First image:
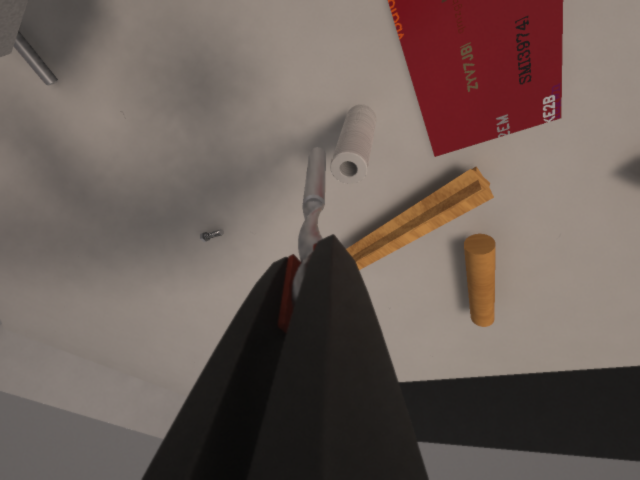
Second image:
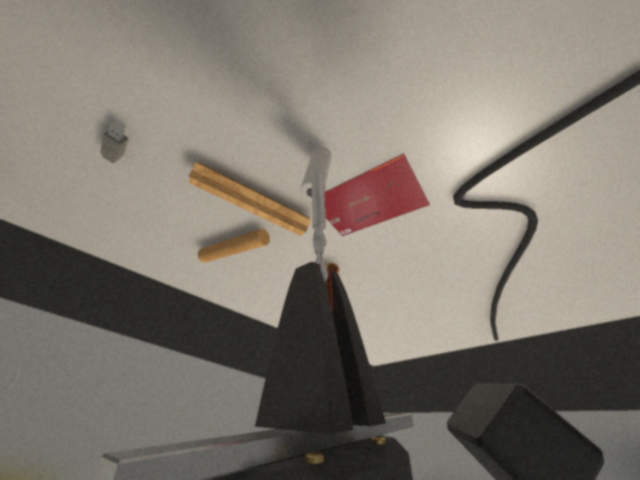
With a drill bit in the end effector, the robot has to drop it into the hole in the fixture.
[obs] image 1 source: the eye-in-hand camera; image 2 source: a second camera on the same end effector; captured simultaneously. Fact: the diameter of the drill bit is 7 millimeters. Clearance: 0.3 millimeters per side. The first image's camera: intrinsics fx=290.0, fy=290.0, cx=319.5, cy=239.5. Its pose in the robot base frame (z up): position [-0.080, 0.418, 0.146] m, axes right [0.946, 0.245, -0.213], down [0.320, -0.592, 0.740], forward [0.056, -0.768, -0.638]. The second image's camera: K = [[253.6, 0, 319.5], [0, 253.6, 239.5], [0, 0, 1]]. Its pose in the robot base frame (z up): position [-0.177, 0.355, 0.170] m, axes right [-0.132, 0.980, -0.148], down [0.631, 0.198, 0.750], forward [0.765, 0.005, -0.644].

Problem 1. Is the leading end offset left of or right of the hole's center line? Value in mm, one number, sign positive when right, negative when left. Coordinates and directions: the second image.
1.0

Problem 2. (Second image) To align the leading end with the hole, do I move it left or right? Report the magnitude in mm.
Left, 1.0 mm

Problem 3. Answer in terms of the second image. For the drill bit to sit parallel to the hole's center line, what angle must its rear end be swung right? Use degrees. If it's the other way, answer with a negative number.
-12

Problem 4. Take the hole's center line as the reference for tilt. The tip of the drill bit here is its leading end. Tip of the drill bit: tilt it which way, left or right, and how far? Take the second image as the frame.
12° to the right

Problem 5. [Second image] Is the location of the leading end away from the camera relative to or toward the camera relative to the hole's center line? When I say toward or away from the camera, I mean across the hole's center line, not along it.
Toward

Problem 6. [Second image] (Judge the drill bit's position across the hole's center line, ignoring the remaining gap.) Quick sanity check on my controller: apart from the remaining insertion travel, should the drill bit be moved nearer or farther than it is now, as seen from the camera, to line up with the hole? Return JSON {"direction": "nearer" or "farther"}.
{"direction": "farther"}

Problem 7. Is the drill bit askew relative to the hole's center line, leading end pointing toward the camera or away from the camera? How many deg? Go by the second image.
Toward, 7°

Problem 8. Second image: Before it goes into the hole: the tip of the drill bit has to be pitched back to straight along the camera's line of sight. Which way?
Away from the lens
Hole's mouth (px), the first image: (348, 169)
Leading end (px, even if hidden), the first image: (317, 154)
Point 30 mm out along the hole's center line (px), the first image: (335, 218)
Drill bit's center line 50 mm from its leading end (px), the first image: (311, 231)
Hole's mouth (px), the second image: (311, 193)
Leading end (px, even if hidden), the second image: (317, 176)
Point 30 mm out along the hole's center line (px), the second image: (302, 226)
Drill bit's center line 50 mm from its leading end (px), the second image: (319, 250)
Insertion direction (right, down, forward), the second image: [0.15, -0.75, 0.64]
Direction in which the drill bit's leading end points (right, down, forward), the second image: [-0.02, -0.86, 0.52]
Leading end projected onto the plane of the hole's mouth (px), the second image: (318, 175)
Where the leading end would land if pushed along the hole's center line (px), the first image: (318, 153)
